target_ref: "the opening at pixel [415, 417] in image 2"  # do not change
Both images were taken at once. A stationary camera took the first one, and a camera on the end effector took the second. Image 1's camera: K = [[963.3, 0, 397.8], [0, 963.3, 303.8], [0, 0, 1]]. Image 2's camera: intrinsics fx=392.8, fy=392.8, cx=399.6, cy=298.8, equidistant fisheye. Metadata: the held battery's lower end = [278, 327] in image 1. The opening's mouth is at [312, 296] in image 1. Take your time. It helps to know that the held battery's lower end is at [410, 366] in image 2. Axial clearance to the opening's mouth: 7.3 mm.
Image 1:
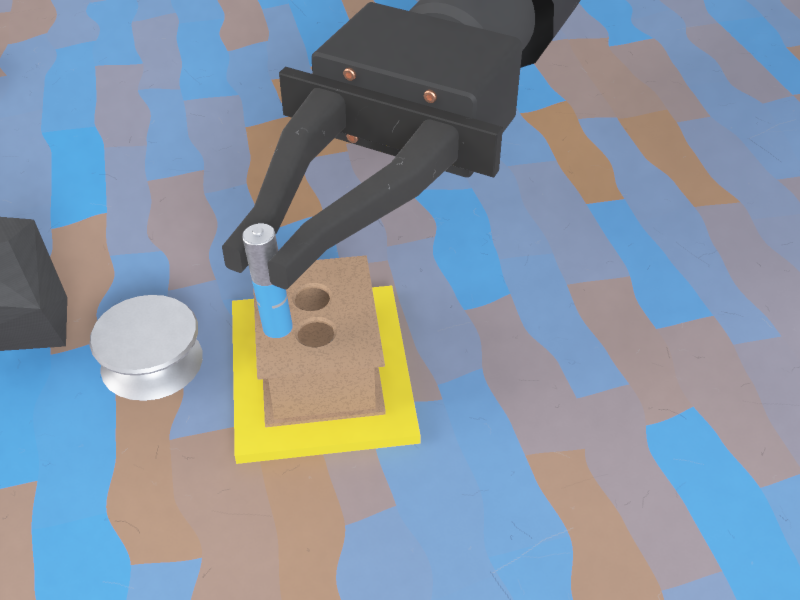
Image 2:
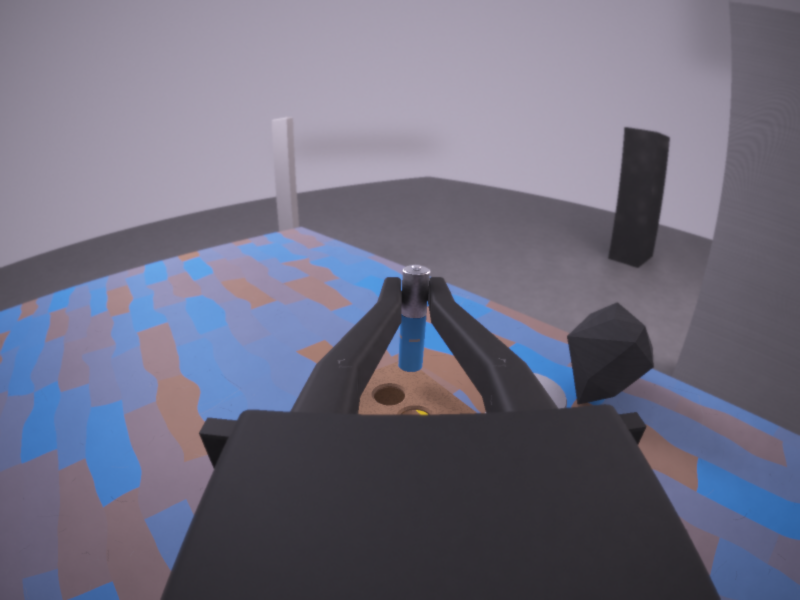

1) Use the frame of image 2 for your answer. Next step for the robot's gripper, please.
Swing the held battery's upper end 2° to the left, pivoting on its leading end. Shift the held battery 3 mm to the right and 25 mm nearer to the camera. Then guide it straight in.
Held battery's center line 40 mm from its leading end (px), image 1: [260, 242]
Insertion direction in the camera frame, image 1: [0.00, 0.71, 0.70]
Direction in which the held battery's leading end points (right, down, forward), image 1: [0.05, 0.70, 0.71]
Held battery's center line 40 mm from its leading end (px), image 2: [415, 278]
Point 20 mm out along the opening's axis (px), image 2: [416, 376]
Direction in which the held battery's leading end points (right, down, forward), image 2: [-0.04, 0.92, 0.39]
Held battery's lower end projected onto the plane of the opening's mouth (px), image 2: [410, 379]
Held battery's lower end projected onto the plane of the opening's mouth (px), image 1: [279, 342]
